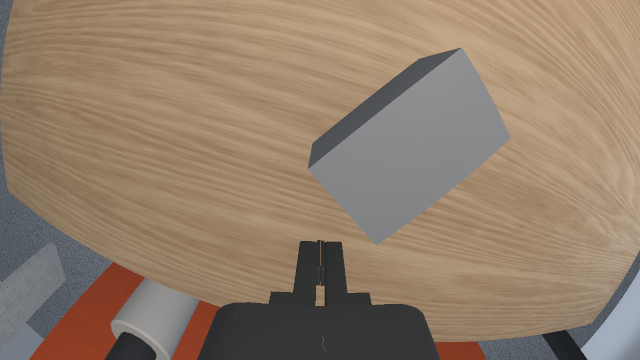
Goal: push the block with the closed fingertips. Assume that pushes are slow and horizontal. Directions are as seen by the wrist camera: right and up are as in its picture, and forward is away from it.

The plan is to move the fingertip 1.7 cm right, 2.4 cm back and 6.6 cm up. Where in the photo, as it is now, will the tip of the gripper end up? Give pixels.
[349, 149]

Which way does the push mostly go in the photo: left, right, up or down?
up

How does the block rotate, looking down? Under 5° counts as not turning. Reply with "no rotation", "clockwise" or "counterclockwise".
clockwise
